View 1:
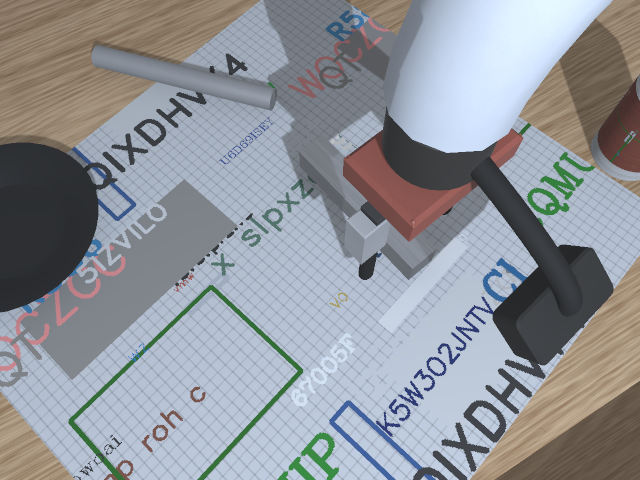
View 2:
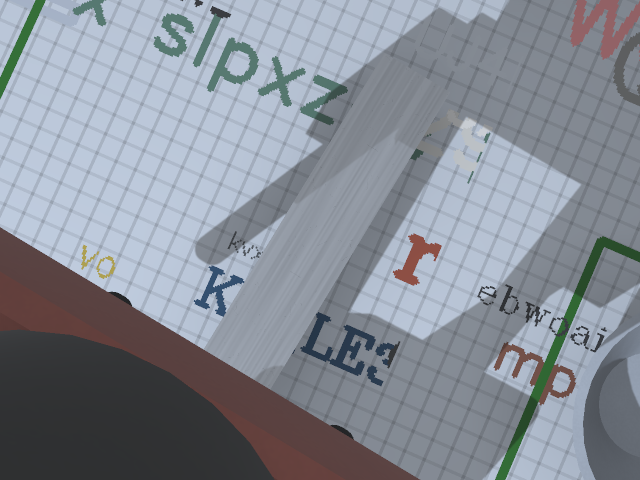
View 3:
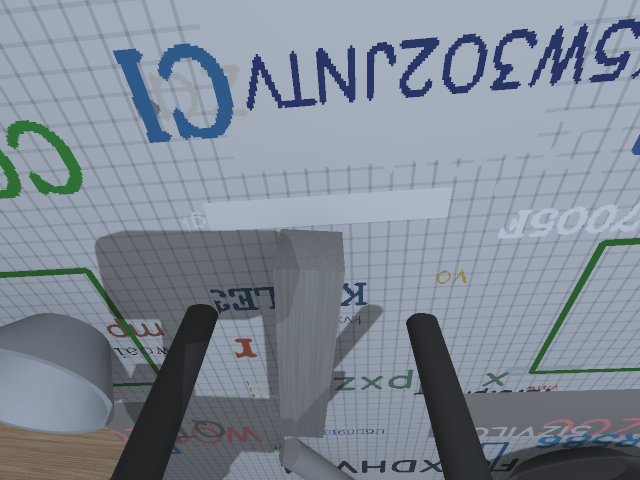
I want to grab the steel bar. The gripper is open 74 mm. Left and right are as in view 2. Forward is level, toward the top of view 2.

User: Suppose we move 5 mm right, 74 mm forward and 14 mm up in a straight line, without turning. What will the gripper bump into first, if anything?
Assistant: Nothing
